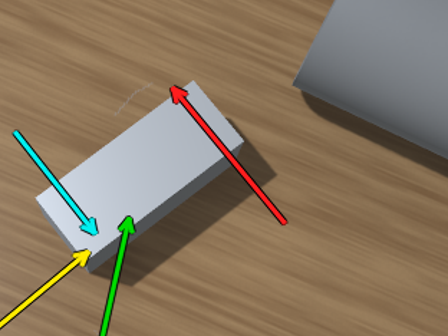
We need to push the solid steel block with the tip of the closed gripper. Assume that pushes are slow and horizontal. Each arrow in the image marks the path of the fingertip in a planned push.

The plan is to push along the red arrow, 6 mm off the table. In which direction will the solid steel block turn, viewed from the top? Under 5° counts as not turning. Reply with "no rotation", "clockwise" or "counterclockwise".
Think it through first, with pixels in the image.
The push goes from (284, 222) to (173, 88).
In the image, it goes mostly up.
The center of mass is at (139, 180).
The push's line passes right of the center of mass.
Pushing up, right of the center of mass, turns it counterclockwise.
Answer: counterclockwise
